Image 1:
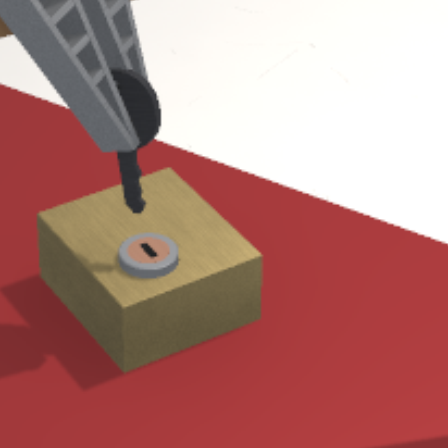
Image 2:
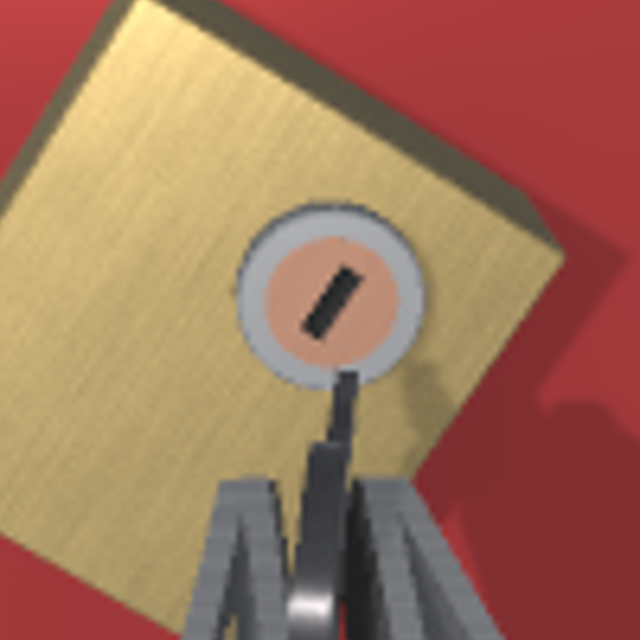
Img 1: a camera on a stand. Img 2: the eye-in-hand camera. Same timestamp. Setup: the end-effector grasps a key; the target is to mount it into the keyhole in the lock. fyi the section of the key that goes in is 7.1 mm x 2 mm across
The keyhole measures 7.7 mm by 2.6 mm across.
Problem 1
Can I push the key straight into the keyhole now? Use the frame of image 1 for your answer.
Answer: No. Tilt the key's tail end 8° right and 14° towards the camera, pivoting on its leading end. Twist it 31° clockwise, as seen from its tail end. Move the key 3.0 mm right and 1.1 mm towards the camera. Then slide it straight in.
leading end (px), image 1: (138, 212)
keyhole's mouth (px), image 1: (148, 250)
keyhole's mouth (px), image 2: (331, 302)
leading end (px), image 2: (347, 380)
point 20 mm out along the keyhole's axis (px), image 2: (350, 369)
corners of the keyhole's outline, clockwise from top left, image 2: (342, 263), (364, 277), (321, 341), (298, 328)
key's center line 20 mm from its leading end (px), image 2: (330, 507)
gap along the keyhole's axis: 13.8 mm
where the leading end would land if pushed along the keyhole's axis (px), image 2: (335, 333)
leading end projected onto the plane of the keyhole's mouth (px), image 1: (138, 248)
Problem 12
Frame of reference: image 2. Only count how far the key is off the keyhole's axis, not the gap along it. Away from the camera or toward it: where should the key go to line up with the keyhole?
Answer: Toward it
